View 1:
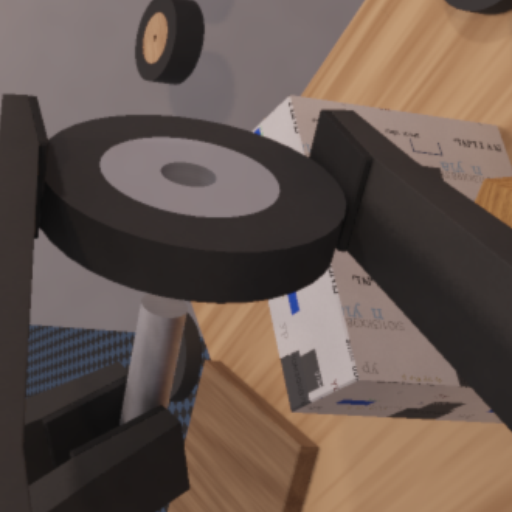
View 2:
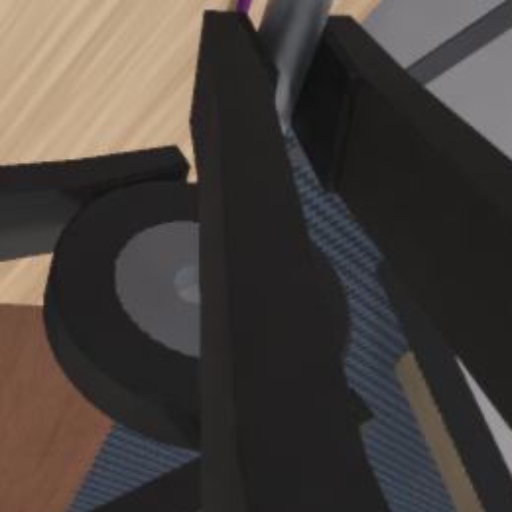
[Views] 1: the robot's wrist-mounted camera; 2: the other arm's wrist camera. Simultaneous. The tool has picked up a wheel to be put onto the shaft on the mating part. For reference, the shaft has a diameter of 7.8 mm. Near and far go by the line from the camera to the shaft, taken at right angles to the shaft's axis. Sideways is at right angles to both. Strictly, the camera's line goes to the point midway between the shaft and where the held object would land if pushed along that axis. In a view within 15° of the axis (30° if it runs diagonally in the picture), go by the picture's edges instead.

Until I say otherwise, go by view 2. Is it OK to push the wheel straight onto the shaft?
Yes. It's lined up and straight, so push it straight on.
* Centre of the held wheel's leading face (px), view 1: (179, 224)
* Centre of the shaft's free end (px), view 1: (164, 304)
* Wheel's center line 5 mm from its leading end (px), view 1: (184, 196)
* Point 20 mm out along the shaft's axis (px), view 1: (184, 200)
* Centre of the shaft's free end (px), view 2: (224, 219)
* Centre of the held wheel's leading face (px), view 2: (202, 286)
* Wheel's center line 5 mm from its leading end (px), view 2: (195, 307)
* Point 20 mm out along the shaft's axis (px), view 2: (194, 305)
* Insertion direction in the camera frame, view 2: [0.12, -0.73, -0.67]
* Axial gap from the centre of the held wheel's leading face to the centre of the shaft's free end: 15.6 mm
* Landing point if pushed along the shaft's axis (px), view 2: (225, 218)
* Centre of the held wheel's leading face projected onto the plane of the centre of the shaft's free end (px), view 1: (163, 303)
